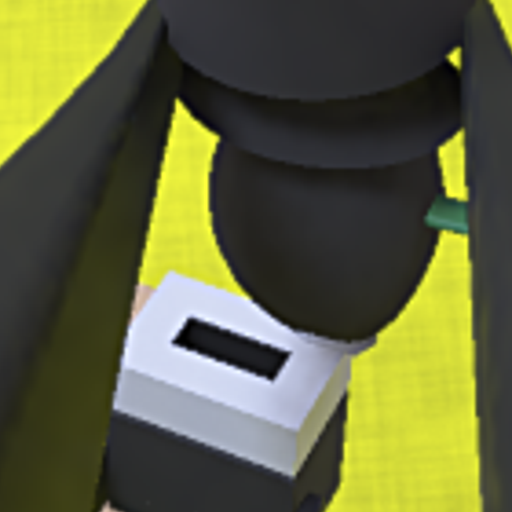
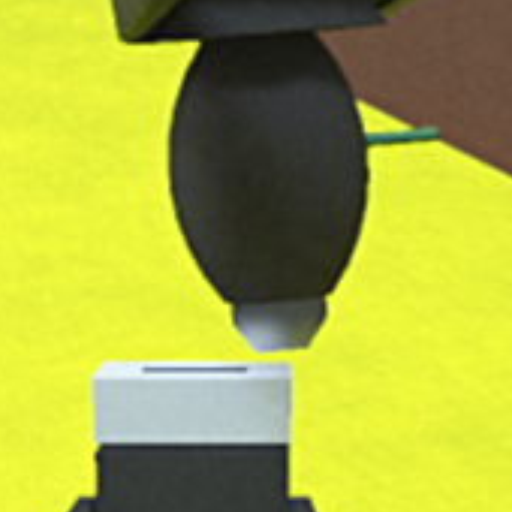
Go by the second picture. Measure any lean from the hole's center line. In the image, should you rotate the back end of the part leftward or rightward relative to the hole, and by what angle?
Rightward, 4.5°
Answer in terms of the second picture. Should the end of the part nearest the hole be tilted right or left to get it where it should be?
left
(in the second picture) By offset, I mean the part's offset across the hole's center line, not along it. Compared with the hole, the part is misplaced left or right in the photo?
Right
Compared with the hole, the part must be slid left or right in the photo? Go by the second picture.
Left
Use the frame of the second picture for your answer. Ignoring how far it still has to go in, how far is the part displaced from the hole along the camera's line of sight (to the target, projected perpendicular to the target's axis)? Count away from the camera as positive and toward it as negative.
+4 mm
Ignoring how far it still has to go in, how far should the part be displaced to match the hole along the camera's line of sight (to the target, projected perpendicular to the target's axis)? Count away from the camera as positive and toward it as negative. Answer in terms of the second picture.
-4 mm
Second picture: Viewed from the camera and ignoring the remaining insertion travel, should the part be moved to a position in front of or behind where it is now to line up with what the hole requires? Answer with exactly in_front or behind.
in_front
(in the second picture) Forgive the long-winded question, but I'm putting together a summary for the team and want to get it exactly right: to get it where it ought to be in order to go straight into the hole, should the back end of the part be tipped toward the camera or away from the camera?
Away
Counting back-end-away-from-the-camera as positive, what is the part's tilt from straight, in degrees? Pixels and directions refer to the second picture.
-2.4 degrees
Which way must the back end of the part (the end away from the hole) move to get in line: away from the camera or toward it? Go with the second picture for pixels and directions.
Away from the camera
